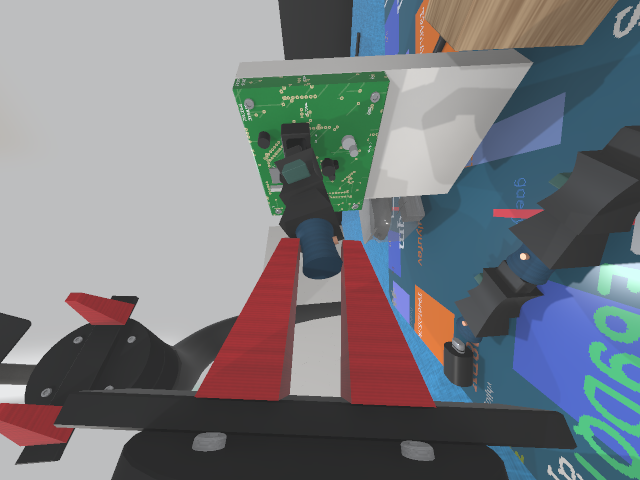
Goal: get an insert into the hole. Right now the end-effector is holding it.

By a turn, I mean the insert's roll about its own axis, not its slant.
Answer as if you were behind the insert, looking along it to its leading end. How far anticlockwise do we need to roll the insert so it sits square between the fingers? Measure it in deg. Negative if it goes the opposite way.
-17
